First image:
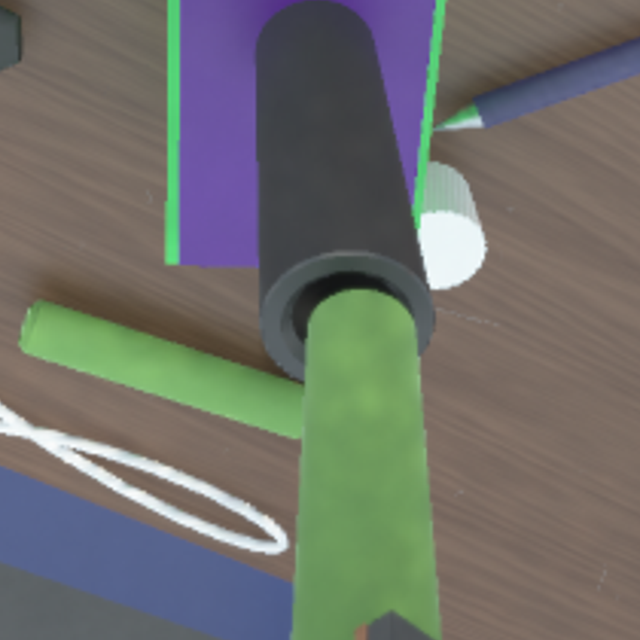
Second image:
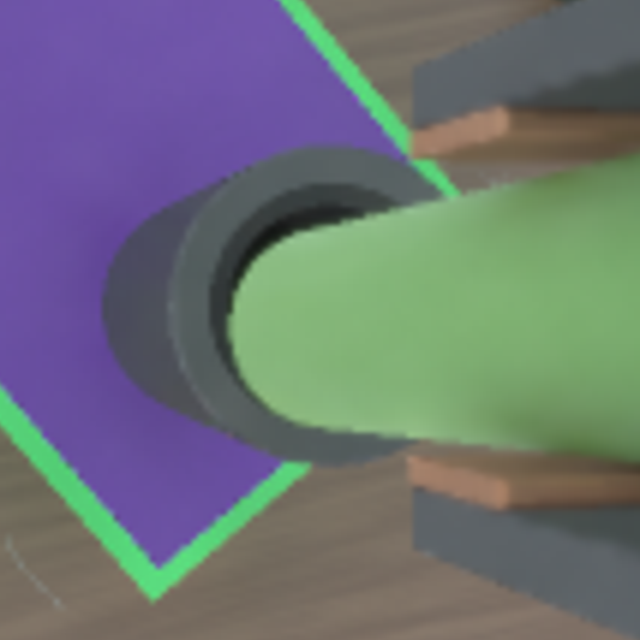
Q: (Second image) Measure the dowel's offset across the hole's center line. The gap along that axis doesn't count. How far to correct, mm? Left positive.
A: -0.9 mm

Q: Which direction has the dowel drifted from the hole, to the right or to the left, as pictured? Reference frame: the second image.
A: It has drifted to the left.

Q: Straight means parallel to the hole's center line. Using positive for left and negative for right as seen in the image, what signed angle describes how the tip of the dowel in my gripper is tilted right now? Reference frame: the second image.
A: 5°

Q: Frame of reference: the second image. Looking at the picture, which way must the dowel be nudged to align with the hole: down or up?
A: Up

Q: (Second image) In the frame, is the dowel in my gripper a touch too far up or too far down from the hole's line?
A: down
